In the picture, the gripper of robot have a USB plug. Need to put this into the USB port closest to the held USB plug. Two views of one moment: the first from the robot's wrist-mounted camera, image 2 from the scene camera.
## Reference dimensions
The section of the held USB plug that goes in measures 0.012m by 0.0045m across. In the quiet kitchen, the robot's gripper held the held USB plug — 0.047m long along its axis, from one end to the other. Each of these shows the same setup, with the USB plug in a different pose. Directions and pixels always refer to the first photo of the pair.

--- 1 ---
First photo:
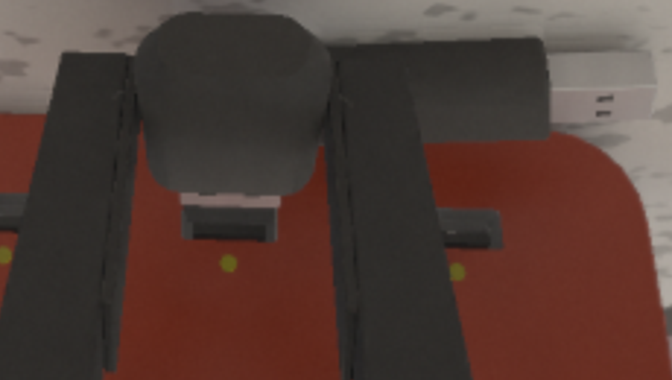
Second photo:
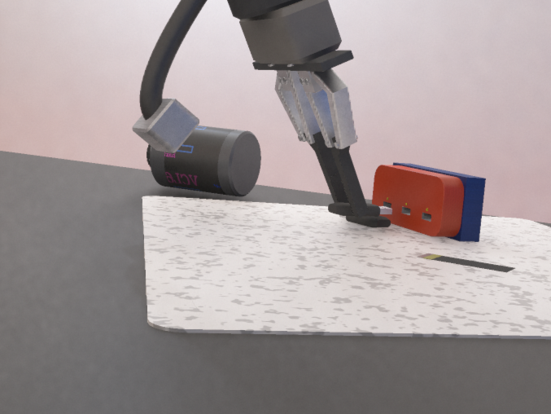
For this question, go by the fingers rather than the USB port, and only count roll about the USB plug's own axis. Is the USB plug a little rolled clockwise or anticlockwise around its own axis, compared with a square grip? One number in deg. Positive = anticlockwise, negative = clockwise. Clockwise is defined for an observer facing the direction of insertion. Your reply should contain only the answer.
0.0
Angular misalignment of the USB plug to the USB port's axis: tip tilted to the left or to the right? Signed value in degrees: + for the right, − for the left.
0.0
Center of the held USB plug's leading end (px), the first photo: (229, 187)

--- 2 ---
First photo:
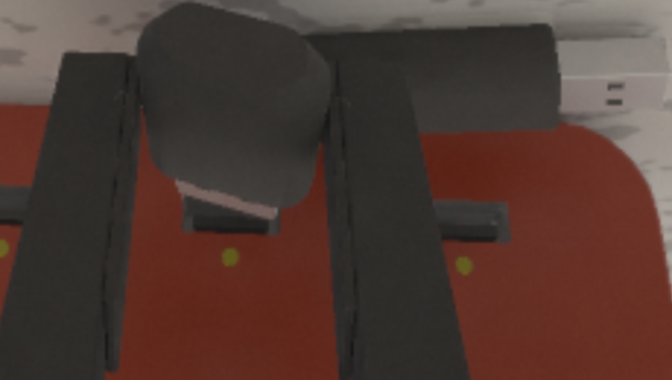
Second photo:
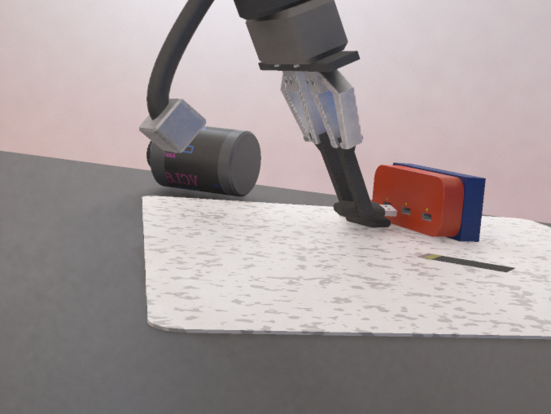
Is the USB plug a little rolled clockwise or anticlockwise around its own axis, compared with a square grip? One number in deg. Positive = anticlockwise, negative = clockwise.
-13.8
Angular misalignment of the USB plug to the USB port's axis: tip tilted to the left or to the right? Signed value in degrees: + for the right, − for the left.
0.0
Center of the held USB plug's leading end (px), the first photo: (229, 188)

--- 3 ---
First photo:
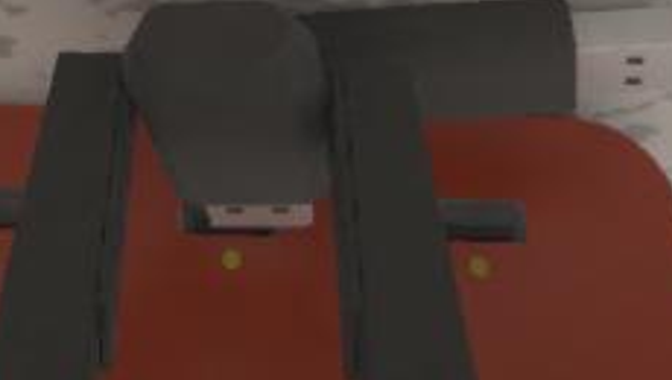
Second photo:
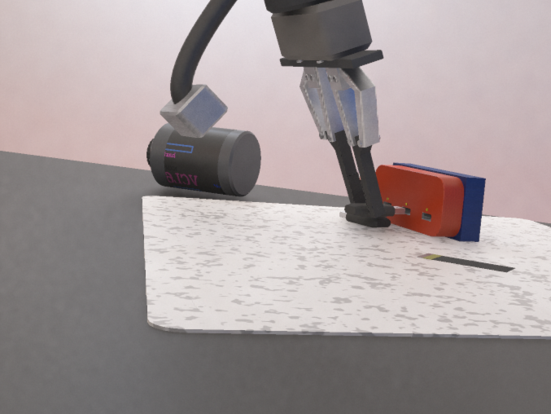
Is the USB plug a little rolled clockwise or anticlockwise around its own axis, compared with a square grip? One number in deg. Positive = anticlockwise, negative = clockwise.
0.0
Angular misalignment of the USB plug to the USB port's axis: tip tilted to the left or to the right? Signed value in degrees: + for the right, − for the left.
7.2
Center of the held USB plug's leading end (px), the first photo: (262, 207)

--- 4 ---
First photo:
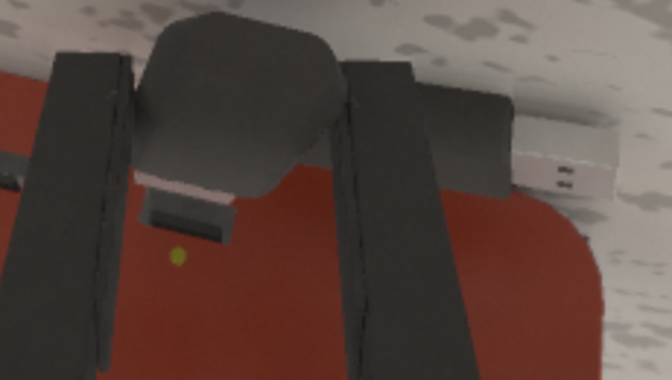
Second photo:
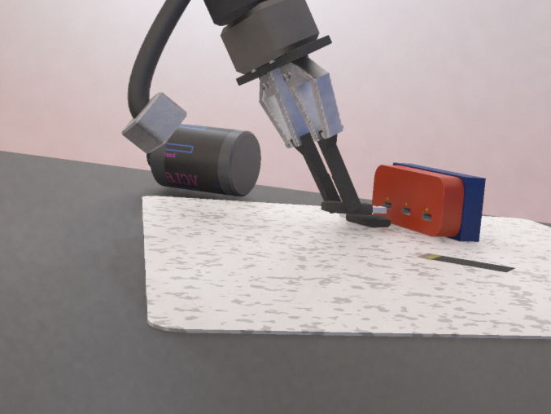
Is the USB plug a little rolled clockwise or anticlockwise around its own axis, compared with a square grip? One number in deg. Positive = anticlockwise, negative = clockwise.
-8.5
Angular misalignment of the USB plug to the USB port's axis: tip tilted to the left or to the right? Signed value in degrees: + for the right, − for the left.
-9.9
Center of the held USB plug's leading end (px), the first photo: (184, 175)

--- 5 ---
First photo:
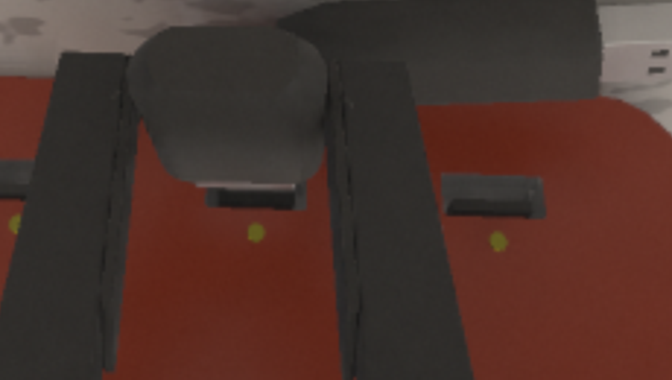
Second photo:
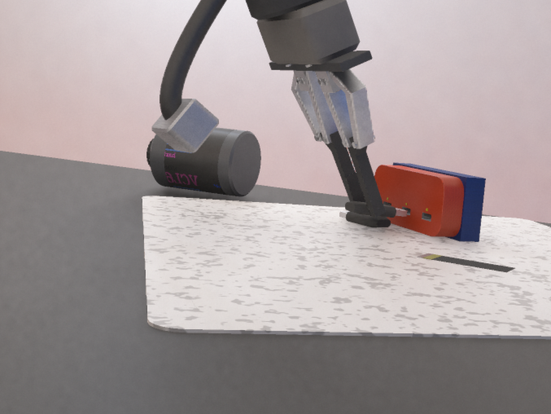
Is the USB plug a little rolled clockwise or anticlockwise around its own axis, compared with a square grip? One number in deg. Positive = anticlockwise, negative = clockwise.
0.1
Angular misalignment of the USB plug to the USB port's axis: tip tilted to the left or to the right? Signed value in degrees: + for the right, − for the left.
3.0
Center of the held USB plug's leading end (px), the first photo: (245, 169)

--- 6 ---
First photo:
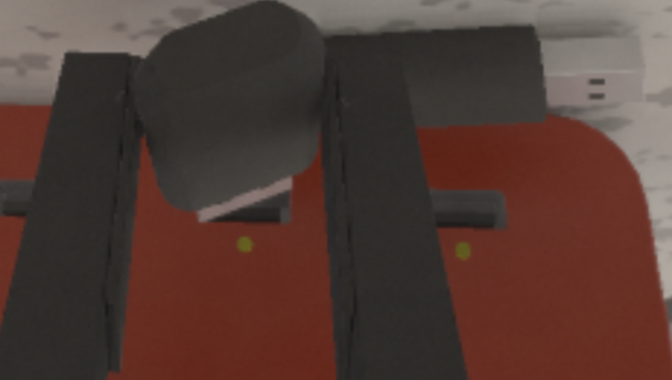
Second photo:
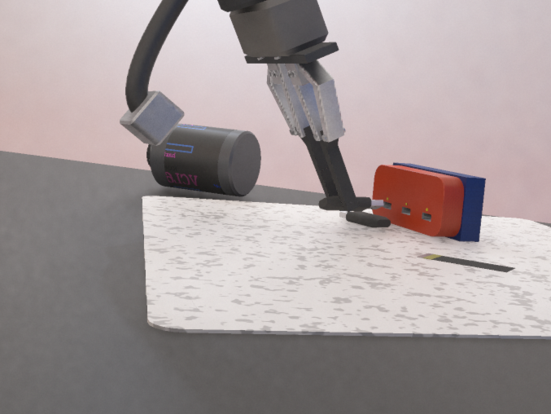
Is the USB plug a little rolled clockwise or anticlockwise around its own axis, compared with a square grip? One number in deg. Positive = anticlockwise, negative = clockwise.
21.0
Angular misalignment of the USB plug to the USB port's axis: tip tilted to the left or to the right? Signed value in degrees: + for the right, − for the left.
0.0
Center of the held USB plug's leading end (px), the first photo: (240, 187)
